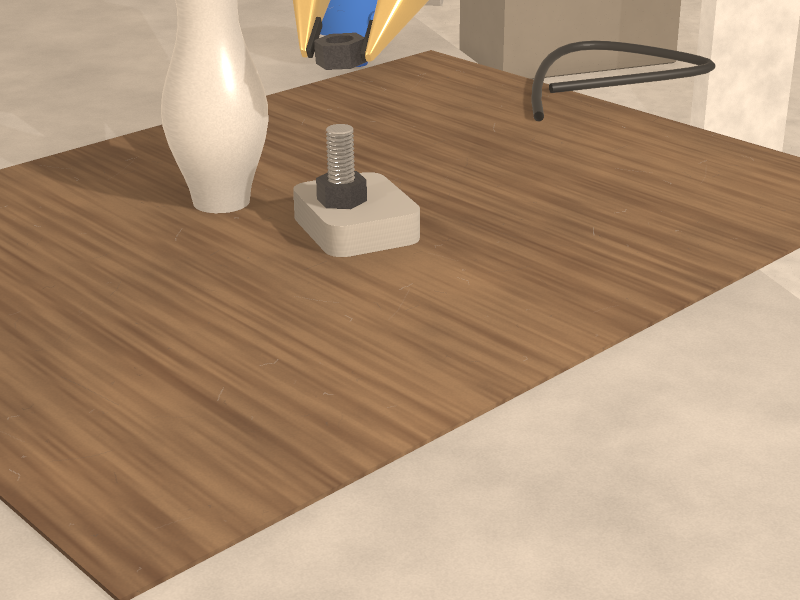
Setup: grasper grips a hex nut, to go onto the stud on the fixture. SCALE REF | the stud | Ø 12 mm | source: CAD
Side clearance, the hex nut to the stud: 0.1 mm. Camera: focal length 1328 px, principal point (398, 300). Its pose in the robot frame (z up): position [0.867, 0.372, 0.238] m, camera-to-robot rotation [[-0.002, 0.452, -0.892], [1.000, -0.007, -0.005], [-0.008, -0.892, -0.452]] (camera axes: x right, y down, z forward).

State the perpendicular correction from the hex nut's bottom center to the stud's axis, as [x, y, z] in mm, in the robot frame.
[5.0, -1.5, 0.0]

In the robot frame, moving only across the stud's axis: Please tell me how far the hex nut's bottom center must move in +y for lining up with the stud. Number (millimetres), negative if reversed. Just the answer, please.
-1

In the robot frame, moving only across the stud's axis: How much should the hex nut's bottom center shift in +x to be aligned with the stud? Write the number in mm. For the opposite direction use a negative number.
5

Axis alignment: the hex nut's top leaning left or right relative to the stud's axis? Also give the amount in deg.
4° left

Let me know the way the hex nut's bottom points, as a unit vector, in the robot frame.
[0.02, 0.07, -1.00]

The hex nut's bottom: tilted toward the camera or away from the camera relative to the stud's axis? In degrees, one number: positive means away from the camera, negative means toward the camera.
-1

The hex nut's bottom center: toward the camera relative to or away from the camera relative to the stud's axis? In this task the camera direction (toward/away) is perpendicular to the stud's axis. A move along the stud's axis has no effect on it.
Away

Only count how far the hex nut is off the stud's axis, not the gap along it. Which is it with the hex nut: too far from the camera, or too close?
Too far from the camera, 5 mm.

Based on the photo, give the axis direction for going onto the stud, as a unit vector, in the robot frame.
[0.00, 0.00, -1.00]

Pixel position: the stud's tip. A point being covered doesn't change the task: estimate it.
(339, 128)

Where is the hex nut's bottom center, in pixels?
(341, 63)

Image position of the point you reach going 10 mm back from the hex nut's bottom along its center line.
(339, 39)

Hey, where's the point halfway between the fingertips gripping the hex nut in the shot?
(335, 55)

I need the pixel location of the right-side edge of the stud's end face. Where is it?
(353, 127)

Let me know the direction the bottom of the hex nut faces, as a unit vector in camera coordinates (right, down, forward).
[0.08, 0.90, 0.43]

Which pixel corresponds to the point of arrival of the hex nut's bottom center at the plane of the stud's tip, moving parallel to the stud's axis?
(343, 124)

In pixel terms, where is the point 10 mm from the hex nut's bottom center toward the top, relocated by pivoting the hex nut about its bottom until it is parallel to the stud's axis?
(341, 39)

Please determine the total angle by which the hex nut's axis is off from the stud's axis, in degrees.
4
